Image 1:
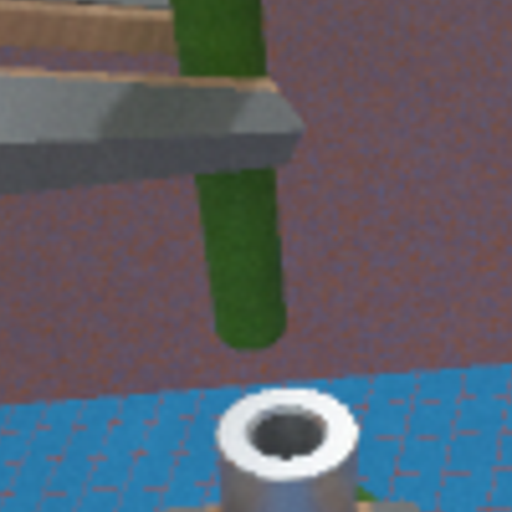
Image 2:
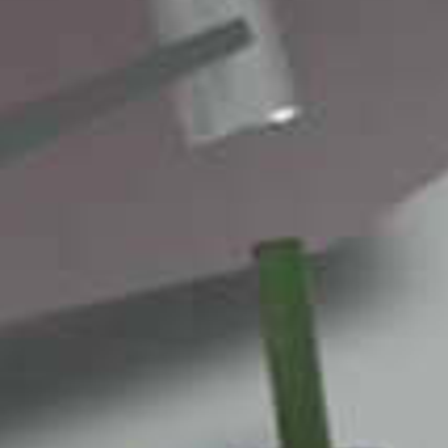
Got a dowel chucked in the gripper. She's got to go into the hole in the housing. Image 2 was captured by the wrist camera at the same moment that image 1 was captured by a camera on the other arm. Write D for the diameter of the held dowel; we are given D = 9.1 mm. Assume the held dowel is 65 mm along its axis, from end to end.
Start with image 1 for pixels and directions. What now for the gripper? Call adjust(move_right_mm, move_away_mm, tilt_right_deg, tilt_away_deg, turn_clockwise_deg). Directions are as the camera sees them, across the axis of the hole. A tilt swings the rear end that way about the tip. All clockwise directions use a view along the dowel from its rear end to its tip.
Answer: adjust(4.2, 2.0, 2, 11, 0)
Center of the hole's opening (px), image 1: [287, 431]
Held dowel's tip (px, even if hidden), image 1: [251, 330]
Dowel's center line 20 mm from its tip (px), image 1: [238, 210]
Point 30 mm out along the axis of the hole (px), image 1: [282, 244]
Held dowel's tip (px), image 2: [276, 239]
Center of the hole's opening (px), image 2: [243, 128]
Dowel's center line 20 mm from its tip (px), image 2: [293, 358]
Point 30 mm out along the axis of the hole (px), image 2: [294, 301]
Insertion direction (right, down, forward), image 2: [-0.28, -0.92, -0.28]
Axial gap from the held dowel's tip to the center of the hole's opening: 19 mm
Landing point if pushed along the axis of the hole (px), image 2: [243, 128]
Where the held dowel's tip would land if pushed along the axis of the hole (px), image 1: [257, 441]
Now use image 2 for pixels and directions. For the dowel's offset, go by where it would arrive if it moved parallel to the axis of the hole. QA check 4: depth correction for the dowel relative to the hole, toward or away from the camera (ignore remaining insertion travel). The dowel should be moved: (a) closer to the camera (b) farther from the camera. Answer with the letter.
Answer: b
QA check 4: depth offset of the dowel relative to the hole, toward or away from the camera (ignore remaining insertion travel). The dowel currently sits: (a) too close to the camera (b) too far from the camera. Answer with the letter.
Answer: a
